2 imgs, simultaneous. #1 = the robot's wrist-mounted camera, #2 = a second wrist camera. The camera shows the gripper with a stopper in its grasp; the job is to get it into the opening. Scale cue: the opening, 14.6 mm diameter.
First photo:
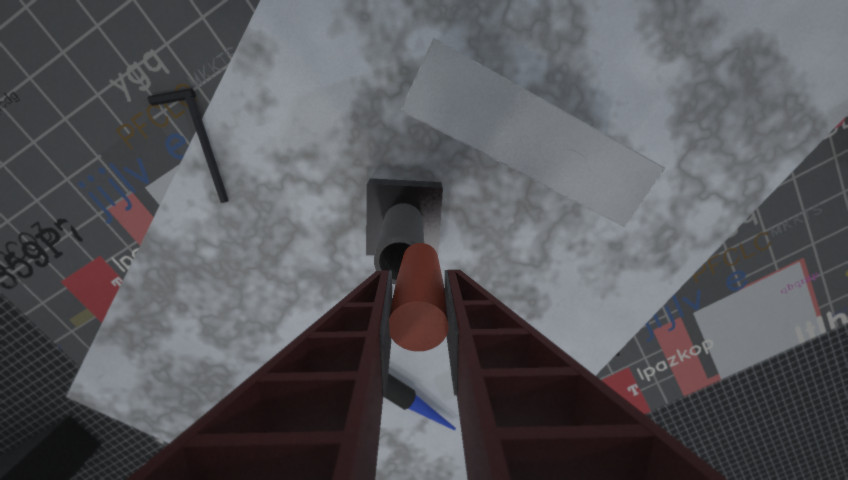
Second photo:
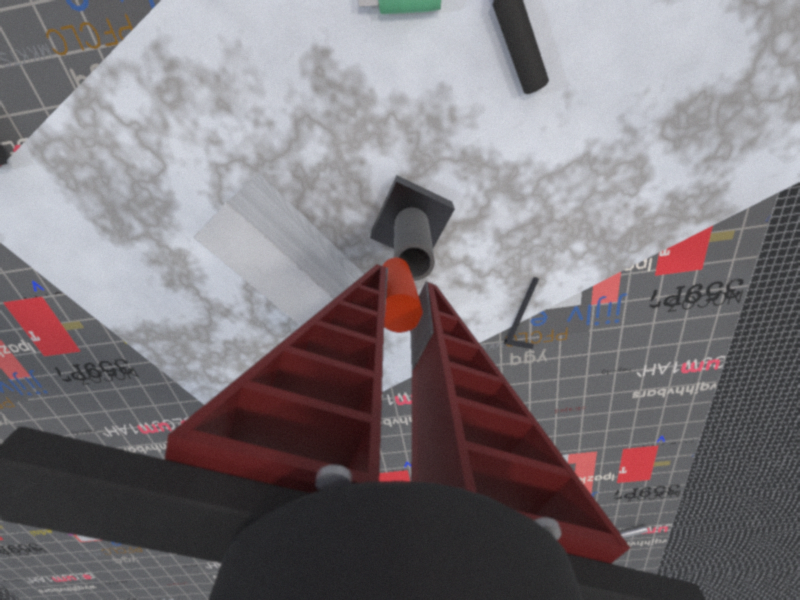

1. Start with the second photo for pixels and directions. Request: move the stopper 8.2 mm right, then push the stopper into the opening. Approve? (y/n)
No. Swing the stopper's back end 3° left and 4° away from the camera, pivoting on its tip. Then make that move, and slide it straight in.
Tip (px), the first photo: (420, 258)
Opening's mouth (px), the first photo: (399, 261)
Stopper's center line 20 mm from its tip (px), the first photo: (419, 289)
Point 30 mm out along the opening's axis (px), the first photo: (395, 301)
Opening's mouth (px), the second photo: (414, 262)
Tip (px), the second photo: (395, 270)
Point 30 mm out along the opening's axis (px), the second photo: (416, 297)
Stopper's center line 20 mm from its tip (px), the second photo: (397, 290)
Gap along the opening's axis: 6.5 mm
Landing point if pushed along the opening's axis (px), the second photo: (395, 263)
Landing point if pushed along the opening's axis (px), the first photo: (420, 251)
